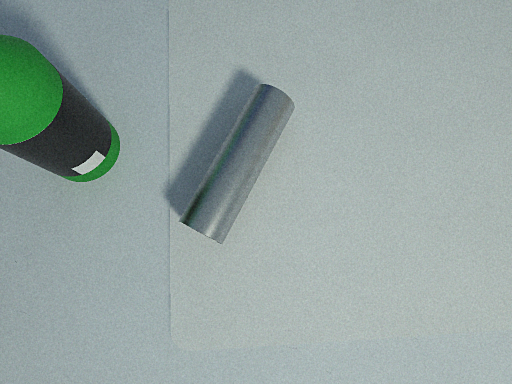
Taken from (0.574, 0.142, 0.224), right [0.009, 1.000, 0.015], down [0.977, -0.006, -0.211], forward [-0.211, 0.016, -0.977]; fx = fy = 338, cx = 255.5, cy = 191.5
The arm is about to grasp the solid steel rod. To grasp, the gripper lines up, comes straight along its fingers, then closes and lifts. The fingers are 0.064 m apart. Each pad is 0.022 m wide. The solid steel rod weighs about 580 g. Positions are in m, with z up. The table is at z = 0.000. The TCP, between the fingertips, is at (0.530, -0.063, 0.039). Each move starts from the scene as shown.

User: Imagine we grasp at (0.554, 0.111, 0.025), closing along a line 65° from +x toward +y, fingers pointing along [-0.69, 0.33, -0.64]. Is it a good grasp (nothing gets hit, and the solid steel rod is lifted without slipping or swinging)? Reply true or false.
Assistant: false

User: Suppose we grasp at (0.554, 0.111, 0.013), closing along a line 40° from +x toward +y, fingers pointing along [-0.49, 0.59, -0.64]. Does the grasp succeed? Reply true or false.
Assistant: false

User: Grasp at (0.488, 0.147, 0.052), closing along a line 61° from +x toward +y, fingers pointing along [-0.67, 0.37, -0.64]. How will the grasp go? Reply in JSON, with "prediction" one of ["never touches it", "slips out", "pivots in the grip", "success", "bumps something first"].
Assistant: {"prediction": "never touches it"}

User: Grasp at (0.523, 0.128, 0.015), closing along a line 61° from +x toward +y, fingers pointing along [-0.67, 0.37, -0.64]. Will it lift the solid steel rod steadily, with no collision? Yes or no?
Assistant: Yes
